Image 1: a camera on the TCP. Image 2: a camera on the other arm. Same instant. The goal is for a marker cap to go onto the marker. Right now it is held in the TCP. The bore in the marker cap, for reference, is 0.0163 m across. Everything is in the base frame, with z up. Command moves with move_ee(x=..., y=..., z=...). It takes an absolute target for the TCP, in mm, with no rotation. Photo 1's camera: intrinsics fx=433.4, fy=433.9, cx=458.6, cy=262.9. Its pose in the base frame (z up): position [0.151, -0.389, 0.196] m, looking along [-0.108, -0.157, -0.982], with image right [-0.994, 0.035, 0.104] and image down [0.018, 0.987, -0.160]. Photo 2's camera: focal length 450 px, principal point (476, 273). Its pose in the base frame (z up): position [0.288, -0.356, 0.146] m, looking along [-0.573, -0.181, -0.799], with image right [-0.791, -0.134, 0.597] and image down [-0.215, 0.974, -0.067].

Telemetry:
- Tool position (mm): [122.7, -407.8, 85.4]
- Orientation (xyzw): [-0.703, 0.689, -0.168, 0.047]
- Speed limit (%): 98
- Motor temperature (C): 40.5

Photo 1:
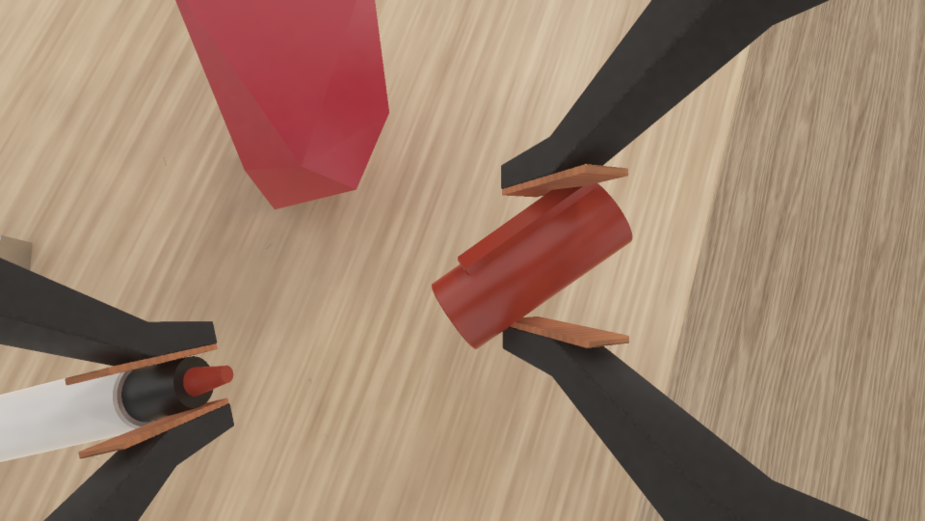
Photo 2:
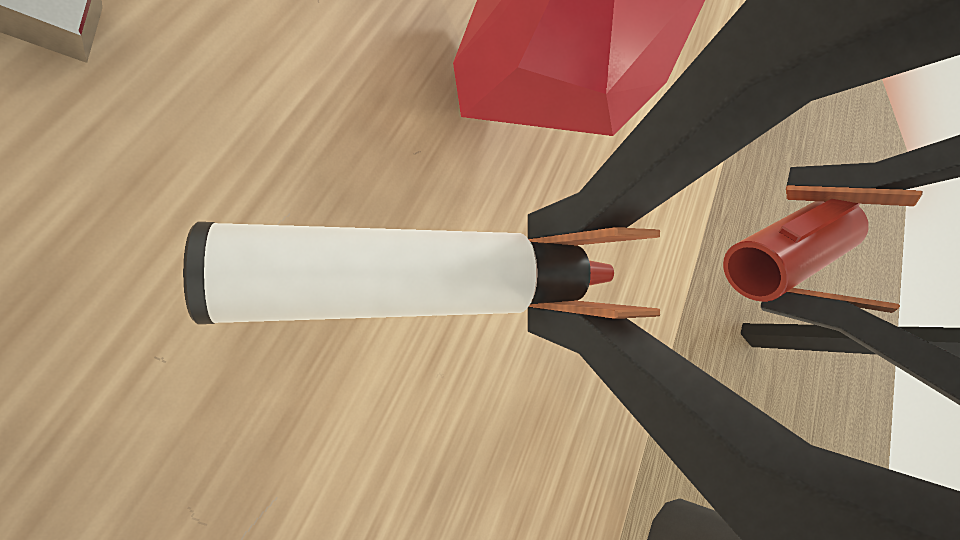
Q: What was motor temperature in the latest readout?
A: 40.5 C

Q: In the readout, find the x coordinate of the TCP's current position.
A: 122.7
